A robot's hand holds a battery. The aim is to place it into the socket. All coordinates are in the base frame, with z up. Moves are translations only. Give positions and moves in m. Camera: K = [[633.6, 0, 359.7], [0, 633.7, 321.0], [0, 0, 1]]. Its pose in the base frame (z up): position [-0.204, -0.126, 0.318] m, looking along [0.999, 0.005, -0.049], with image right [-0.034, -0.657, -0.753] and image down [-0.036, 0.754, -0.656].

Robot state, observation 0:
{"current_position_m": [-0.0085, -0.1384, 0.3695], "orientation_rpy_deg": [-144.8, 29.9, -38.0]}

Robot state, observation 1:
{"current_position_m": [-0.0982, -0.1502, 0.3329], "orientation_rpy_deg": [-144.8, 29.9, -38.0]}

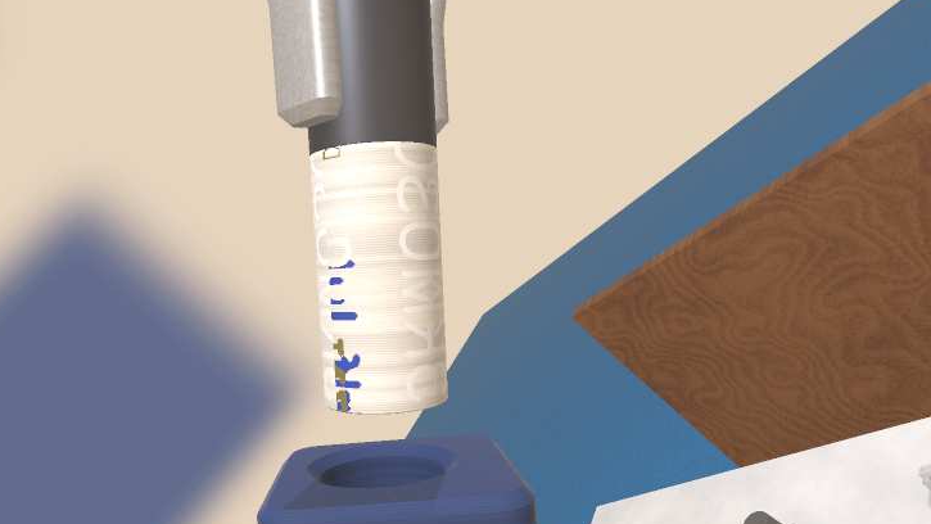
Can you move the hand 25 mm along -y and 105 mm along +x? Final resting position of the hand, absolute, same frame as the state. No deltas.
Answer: [0.0068, -0.1752, 0.3329]
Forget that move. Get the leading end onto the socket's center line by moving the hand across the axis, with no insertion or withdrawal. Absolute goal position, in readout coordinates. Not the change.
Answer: [-0.0964, -0.1490, 0.3341]
